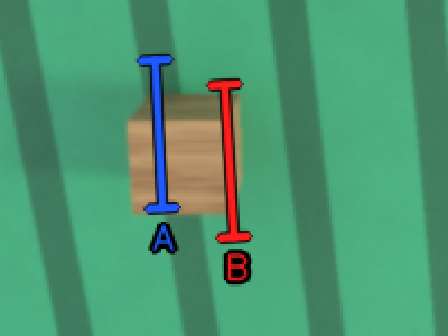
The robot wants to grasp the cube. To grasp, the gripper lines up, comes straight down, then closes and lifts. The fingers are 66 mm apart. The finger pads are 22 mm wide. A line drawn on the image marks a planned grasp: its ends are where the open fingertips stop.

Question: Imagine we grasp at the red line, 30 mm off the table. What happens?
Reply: It's held firmly, and lifts cleanly.
